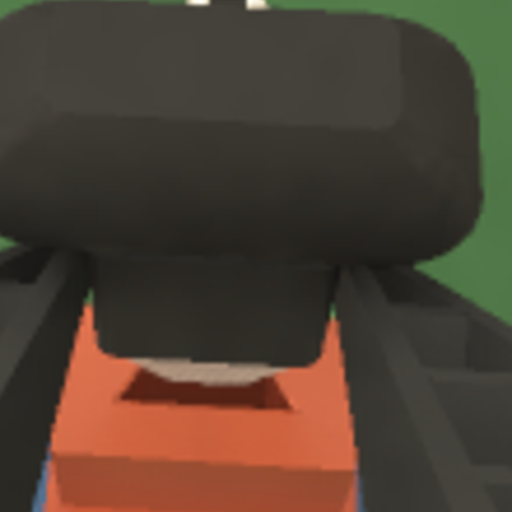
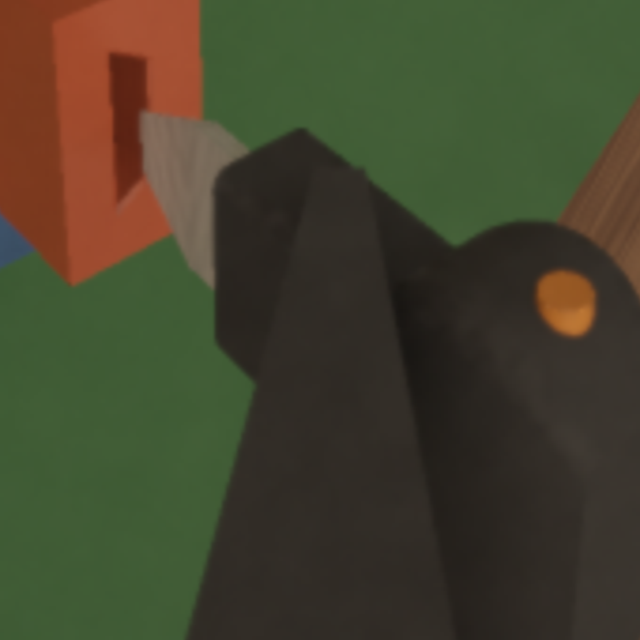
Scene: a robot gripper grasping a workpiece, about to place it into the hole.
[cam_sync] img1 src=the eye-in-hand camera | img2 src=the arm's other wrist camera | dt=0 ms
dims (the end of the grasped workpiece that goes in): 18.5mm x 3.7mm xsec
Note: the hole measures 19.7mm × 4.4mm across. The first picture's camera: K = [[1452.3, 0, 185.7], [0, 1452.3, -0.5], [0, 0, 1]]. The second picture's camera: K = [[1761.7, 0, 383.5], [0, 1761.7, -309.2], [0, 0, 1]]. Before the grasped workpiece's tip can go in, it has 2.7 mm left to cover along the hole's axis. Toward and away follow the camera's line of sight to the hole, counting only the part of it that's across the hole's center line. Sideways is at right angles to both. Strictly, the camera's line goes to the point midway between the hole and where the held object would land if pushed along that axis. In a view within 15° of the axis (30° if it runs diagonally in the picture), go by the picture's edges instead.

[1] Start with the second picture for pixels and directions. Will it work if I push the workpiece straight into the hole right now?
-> Yes. It's lined up and straight, so slide it straight in.

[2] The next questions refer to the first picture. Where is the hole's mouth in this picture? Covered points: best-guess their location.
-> (206, 384)

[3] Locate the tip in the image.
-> (207, 376)

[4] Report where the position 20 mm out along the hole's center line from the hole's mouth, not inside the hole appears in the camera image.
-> (210, 314)

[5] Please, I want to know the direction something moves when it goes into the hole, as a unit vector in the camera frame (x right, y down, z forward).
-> [-0.01, 0.57, 0.82]

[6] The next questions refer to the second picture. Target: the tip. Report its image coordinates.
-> (148, 138)

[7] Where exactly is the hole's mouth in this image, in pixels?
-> (133, 125)

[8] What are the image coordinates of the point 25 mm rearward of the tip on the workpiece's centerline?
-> (299, 272)

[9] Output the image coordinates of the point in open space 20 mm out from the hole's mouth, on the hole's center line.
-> (250, 228)

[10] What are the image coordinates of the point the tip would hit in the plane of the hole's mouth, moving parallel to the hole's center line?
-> (133, 125)

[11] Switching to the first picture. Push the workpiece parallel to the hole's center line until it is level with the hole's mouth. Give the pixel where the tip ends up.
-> (206, 384)

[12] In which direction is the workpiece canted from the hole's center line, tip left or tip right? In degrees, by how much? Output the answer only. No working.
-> 0°
